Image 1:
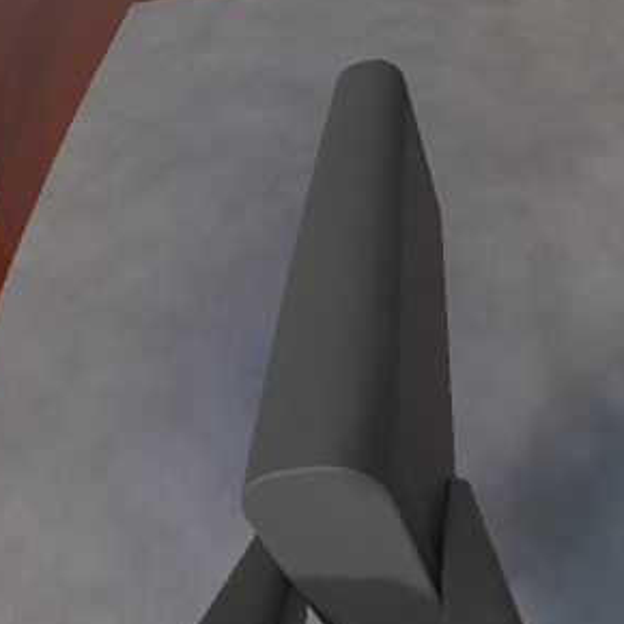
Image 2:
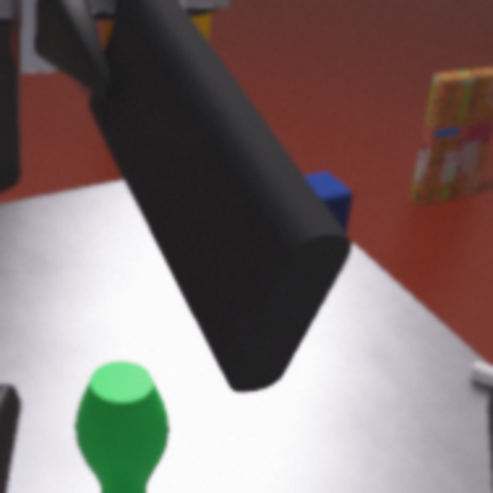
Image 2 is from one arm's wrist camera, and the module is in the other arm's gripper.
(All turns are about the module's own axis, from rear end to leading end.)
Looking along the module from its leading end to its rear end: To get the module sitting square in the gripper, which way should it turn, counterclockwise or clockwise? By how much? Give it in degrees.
12° counterclockwise
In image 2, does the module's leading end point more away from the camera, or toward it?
Toward
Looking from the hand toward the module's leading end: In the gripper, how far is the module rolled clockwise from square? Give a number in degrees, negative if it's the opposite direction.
-12
